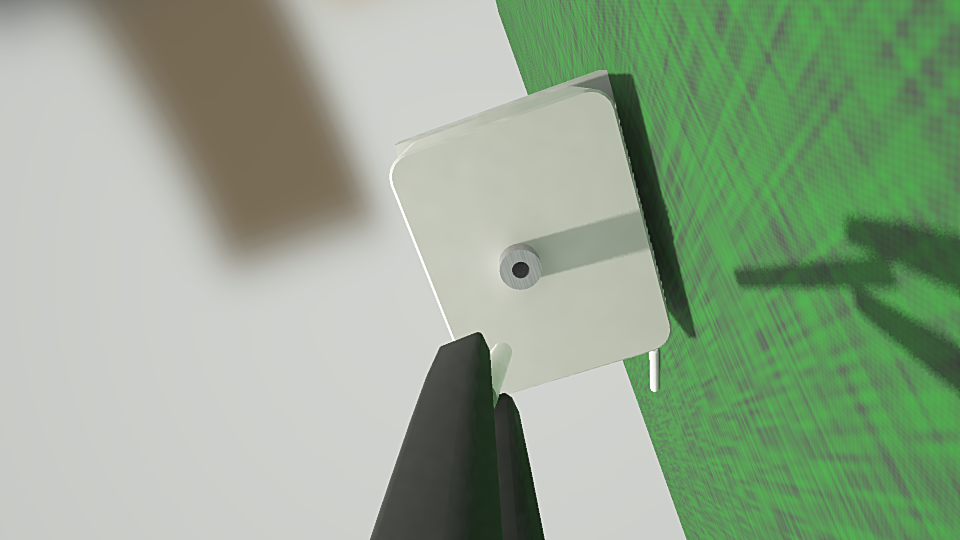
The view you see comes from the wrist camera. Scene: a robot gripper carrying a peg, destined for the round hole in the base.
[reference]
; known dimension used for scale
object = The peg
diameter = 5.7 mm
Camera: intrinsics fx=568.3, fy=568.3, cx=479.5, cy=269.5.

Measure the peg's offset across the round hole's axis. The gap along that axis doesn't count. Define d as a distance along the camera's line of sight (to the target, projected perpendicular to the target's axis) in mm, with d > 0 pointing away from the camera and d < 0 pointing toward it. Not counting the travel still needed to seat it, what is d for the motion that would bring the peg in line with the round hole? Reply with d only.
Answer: -2.8
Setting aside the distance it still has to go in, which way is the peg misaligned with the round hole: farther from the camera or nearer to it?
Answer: Farther
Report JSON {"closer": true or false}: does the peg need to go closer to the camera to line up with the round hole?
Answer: {"closer": true}
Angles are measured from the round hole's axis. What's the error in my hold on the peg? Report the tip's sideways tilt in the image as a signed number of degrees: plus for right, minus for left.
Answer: 2°
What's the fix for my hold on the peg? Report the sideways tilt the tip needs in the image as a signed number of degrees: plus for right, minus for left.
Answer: -2°
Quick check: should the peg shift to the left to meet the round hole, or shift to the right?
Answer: It should shift to the right.
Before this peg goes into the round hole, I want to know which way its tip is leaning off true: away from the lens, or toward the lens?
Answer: Away from the lens
